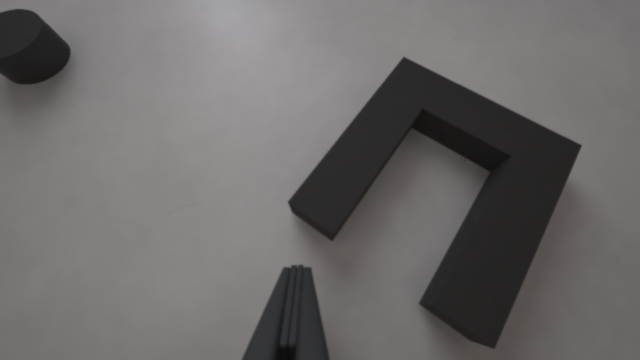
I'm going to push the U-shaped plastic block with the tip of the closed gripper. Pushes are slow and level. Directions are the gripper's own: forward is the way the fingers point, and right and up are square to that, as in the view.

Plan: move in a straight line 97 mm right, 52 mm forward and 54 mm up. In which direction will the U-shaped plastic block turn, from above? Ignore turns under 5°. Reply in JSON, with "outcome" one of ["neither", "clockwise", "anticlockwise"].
{"outcome": "neither"}
